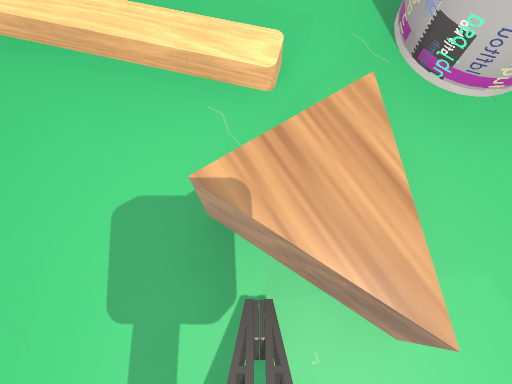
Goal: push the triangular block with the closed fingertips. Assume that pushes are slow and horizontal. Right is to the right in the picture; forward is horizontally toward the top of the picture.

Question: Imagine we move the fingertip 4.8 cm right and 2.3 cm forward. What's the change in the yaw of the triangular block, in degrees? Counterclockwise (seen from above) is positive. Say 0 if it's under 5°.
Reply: 38

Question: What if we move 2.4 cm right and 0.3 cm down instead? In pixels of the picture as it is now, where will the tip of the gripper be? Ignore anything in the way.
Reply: (321, 310)
